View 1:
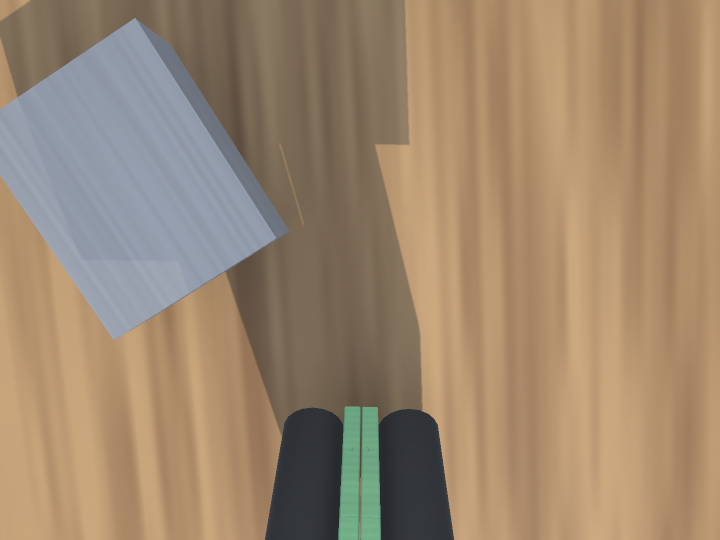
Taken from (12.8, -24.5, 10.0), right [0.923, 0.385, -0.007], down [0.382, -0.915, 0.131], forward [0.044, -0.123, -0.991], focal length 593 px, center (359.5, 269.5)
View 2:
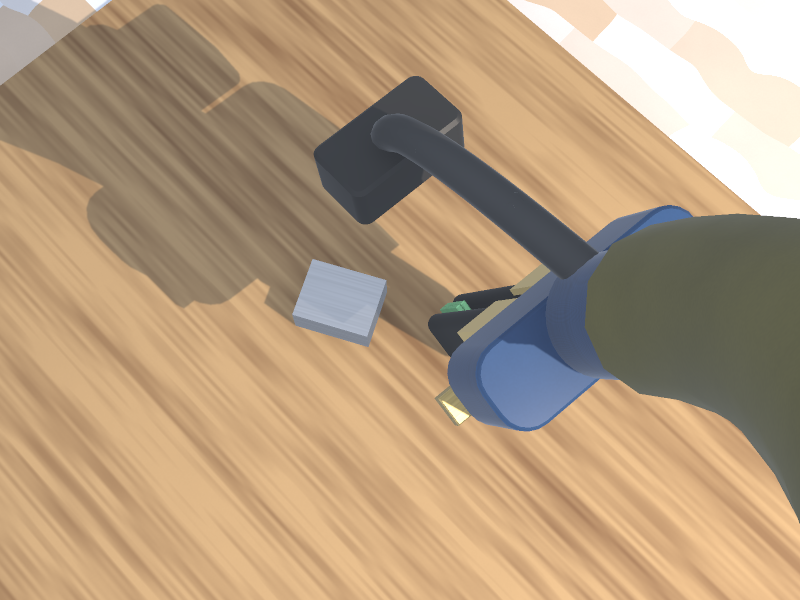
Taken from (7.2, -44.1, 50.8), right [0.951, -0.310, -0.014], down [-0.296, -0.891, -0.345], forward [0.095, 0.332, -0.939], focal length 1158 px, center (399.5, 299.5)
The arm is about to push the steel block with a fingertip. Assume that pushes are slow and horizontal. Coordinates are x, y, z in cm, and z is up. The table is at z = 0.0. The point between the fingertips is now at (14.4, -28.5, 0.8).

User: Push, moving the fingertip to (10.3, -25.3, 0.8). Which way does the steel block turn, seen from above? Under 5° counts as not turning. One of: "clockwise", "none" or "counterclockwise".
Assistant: counterclockwise

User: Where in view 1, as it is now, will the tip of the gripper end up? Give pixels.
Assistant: (190, 180)

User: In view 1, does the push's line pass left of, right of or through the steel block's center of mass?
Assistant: Right of it
